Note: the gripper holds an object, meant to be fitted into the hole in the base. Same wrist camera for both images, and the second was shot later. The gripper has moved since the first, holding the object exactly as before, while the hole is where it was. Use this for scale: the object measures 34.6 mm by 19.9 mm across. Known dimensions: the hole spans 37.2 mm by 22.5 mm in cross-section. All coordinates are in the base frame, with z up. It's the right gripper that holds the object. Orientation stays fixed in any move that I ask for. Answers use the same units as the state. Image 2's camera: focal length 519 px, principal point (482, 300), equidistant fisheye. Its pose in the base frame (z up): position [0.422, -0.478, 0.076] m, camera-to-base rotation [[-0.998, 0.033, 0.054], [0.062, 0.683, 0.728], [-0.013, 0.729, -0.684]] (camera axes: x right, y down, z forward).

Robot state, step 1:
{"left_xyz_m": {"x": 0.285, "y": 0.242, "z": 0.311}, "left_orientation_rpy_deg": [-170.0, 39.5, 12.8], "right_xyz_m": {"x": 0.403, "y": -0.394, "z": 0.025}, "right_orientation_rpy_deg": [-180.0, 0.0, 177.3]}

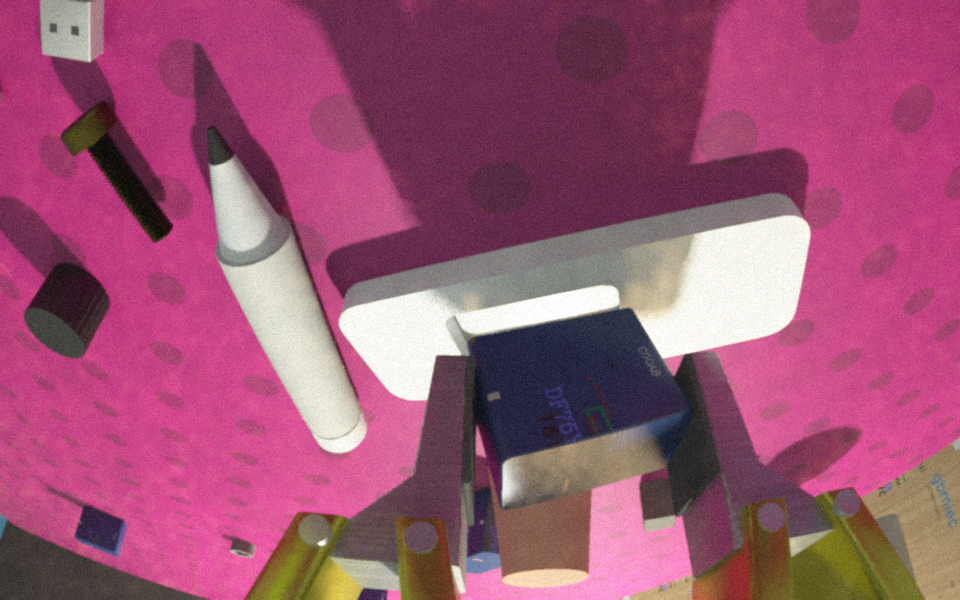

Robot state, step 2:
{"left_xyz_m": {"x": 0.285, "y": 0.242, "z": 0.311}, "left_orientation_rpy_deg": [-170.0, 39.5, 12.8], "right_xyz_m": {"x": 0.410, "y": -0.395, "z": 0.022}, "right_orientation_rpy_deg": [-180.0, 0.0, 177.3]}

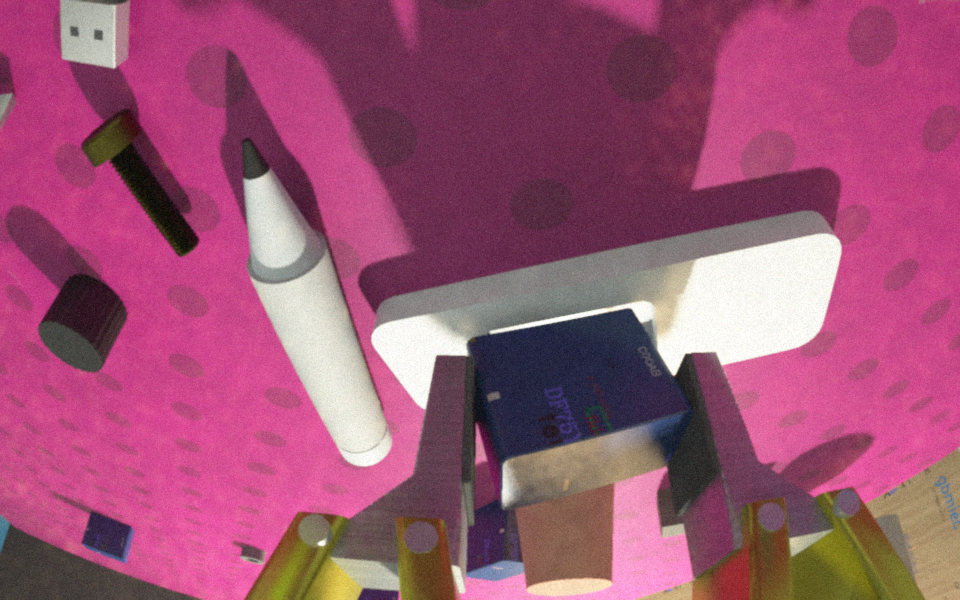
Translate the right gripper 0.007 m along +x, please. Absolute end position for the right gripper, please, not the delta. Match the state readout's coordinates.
{"x": 0.417, "y": -0.395, "z": 0.022}
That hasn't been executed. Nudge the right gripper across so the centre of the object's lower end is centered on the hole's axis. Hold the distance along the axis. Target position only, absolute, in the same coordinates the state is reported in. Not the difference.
{"x": 0.404, "y": -0.390, "z": 0.022}
